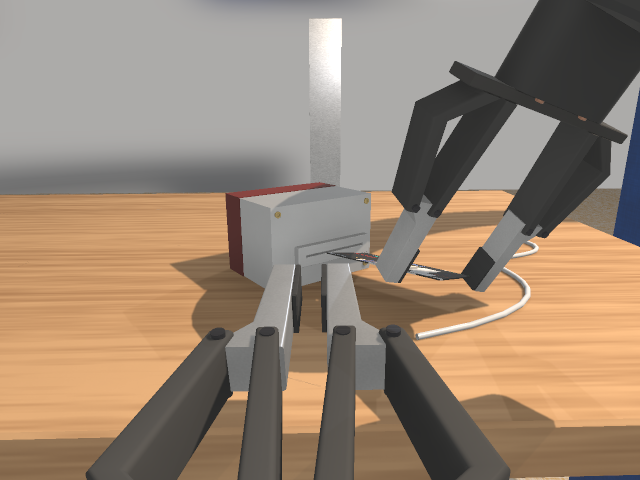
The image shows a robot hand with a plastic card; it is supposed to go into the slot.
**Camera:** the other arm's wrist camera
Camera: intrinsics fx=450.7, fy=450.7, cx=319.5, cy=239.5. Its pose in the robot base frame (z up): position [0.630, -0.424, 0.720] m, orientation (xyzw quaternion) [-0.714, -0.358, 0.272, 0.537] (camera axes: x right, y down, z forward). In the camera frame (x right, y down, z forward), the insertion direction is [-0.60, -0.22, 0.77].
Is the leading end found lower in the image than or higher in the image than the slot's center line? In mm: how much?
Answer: Higher, 1 mm
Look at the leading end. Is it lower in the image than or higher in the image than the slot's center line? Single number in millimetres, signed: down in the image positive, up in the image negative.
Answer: -1
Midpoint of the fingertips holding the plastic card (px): [432, 278]
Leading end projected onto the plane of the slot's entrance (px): [338, 249]
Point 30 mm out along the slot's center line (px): [361, 260]
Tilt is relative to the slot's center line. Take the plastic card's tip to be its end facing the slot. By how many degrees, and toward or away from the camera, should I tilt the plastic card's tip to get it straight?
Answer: 13.0 degrees, away from the camera.
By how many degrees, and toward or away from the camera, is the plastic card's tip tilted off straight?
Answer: 13.0 degrees, toward the camera.
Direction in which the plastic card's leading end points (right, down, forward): [-0.78, -0.17, 0.61]
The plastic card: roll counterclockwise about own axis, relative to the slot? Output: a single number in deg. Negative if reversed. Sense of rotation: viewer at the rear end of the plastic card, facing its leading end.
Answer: -14.5
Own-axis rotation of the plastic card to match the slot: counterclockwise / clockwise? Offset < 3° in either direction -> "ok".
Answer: Counterclockwise
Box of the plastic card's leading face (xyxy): [327, 252, 365, 254]
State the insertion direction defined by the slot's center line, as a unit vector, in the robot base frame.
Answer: [-1.00, 0.00, 0.00]
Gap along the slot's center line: 11 mm
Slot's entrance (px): [335, 250]
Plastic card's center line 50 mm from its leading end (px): [406, 266]
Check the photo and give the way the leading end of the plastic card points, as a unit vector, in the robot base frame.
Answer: [-0.97, -0.25, 0.00]
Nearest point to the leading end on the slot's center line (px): [344, 253]
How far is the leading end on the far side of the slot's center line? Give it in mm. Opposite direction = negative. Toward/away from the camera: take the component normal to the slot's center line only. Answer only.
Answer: 2
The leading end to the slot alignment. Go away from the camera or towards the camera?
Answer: Towards
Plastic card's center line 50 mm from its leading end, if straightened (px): [395, 271]
